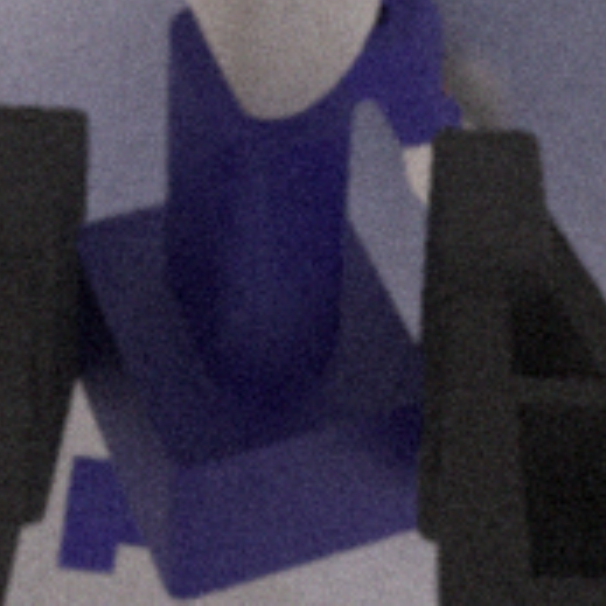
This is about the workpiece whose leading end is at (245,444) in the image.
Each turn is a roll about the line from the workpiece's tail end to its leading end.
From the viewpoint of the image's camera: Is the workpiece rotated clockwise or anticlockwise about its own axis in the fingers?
Anticlockwise
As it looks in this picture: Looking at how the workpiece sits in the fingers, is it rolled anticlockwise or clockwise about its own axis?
Anticlockwise
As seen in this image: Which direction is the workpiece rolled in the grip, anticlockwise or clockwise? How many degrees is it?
24° anticlockwise
